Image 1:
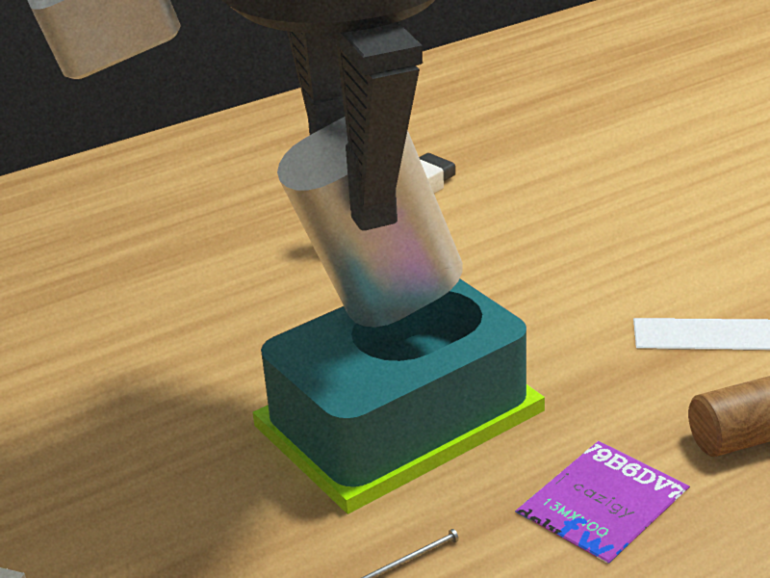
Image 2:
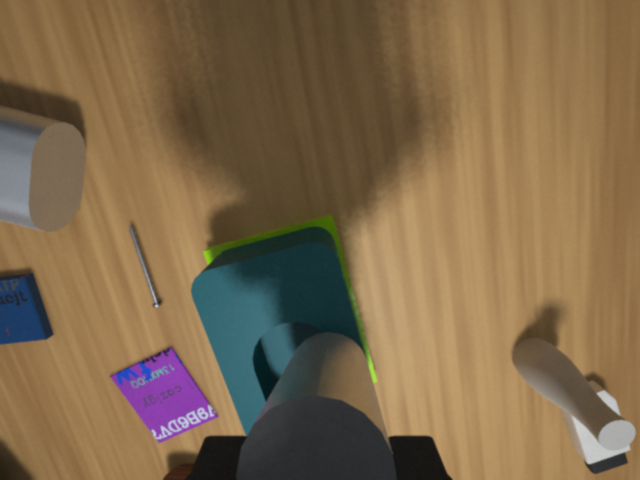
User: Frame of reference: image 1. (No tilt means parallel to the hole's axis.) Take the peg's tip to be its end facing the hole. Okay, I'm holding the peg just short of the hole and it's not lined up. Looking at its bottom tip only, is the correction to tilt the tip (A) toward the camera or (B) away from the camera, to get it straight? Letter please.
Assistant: A

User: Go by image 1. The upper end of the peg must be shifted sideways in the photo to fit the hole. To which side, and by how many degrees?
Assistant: Right, 16°

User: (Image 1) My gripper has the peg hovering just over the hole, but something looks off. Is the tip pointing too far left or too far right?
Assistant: Too far right.

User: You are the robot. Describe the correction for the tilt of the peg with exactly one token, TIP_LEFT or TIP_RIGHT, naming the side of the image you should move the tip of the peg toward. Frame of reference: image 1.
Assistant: TIP_LEFT

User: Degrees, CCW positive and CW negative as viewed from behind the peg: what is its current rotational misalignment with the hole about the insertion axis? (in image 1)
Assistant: -15°

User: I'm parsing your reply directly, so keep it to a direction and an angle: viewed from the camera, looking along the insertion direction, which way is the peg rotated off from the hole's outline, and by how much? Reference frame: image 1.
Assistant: clockwise 15°

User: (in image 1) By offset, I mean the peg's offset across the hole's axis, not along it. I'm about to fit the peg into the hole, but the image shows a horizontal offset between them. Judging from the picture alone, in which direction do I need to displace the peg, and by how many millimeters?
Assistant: Right, 3.7 mm.

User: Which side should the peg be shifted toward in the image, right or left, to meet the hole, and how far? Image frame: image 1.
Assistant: Right, 3.7 mm

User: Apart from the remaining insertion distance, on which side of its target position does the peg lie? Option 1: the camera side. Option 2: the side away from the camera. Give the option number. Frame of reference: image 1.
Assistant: 2
